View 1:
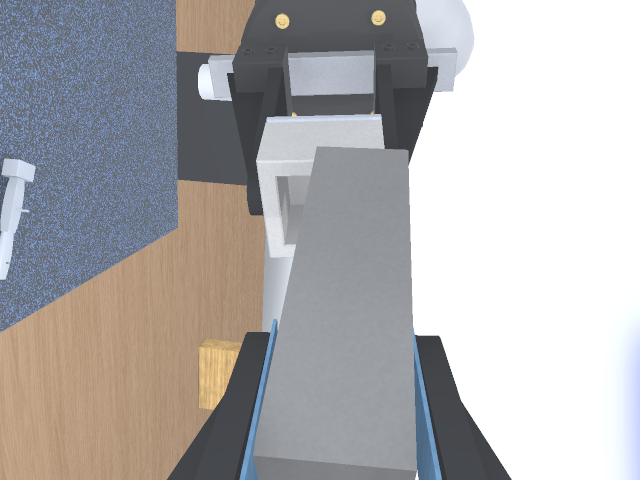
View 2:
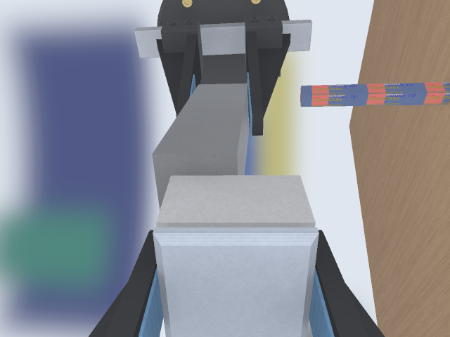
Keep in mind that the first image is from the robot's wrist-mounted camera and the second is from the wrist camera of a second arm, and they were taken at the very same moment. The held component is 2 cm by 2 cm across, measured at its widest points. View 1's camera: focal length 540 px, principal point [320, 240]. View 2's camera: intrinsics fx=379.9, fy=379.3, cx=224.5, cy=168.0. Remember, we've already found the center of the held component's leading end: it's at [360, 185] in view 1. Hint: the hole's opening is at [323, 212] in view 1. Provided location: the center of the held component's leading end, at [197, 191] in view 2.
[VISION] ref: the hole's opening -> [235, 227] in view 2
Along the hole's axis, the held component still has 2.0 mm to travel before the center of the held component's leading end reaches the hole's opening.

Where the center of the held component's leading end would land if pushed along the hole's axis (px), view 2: [196, 195]
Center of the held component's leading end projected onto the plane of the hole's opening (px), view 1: [360, 180]
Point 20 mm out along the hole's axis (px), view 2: [235, 187]

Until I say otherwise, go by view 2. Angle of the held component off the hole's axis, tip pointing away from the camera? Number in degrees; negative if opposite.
-1

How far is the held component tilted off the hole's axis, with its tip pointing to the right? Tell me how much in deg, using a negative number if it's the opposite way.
-4

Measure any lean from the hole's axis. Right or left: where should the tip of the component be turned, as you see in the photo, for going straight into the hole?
right
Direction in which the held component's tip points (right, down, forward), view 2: [-0.09, 0.43, -0.90]

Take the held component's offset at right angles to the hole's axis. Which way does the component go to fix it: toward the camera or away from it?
Away from the camera, 8.3 mm.

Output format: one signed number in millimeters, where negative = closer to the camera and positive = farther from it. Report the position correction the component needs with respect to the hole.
8.3
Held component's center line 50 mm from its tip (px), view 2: [218, 125]

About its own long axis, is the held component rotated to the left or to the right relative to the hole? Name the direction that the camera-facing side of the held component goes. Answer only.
Left

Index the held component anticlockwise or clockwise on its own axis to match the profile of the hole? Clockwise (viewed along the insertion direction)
Anticlockwise

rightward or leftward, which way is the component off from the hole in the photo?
leftward

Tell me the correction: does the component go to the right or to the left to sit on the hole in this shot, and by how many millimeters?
To the right, 10.0 millimeters
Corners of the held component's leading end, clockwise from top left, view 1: [316, 146], [408, 149], [401, 221], [318, 216]

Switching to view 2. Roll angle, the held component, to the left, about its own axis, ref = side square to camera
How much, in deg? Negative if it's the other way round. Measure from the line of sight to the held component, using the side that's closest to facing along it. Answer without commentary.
+20
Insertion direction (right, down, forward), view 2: [-0.02, 0.45, -0.89]
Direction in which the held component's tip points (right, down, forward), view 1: [0.11, -0.66, 0.75]
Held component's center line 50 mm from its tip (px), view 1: [345, 364]
